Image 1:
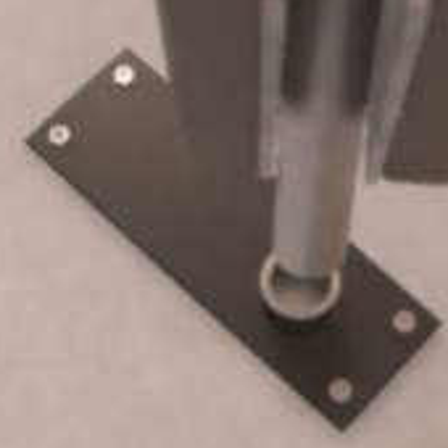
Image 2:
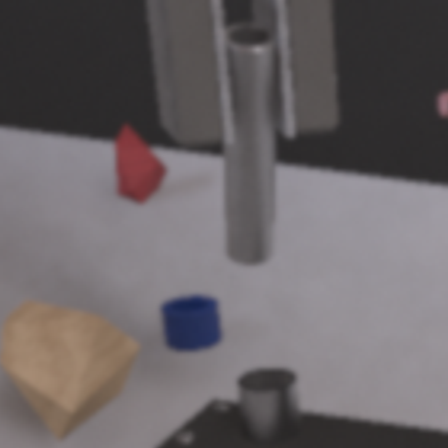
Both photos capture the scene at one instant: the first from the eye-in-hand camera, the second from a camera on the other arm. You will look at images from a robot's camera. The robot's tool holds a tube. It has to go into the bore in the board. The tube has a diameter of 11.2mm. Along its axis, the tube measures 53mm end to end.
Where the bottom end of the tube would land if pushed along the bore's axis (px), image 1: (302, 303)
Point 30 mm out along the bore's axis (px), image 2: (256, 259)
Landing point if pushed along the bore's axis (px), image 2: (260, 372)
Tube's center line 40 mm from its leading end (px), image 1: (329, 47)
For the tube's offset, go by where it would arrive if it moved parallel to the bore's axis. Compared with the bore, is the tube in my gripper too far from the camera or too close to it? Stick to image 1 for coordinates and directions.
It's too close to the camera.
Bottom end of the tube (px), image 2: (249, 250)
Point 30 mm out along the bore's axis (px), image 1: (307, 223)
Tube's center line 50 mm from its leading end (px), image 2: (248, 51)
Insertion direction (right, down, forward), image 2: [0.04, 0.90, 0.43]
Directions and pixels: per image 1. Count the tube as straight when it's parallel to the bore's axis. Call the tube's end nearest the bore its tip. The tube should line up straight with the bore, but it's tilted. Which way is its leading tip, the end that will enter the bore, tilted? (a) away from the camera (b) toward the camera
b
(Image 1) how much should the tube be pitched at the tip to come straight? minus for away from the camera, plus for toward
-19°
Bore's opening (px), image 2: (267, 379)
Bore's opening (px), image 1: (300, 280)
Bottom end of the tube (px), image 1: (309, 248)
